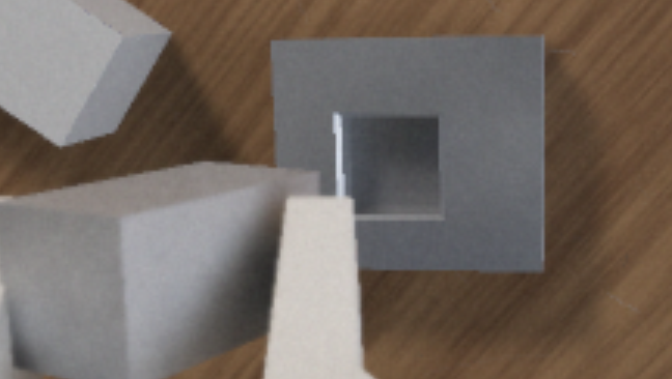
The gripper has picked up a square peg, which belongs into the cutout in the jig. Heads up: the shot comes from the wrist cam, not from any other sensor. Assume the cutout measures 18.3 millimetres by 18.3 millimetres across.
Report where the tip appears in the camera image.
[261, 235]

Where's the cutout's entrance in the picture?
[389, 166]

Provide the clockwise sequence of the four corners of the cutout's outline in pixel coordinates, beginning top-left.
[339, 117], [437, 117], [439, 215], [343, 214]

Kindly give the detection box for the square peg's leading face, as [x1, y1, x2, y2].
[204, 161, 321, 311]

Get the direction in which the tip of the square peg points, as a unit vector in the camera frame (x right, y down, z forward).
[0.48, -0.18, 0.86]

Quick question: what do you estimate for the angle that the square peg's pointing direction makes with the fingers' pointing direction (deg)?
43 deg

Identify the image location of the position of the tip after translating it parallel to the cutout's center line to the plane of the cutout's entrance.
[359, 164]

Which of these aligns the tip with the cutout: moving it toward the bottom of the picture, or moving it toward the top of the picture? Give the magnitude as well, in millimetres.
Down, 0.4 mm

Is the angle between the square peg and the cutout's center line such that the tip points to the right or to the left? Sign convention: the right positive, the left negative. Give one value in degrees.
21

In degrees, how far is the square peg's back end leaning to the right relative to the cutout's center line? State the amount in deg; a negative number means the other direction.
-21

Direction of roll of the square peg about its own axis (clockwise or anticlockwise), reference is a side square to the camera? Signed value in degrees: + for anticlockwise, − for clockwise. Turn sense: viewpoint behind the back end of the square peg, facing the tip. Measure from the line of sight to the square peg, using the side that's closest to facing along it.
-19

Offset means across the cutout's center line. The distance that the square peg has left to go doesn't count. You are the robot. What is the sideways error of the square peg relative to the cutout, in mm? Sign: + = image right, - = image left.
-5.7 mm

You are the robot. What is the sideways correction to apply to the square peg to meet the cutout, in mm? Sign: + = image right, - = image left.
+5.7 mm

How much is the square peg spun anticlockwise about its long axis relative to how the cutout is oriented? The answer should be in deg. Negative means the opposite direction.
-1

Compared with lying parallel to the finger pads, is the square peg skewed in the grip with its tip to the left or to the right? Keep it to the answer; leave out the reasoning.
Right
